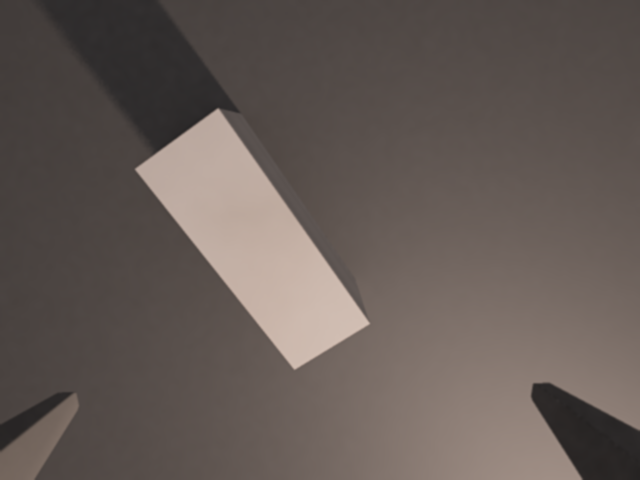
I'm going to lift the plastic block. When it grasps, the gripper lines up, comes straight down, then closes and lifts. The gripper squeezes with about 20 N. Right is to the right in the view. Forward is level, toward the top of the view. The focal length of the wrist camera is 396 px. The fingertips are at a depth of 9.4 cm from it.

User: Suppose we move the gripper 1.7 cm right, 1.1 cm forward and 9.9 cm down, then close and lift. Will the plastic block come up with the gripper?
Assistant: No
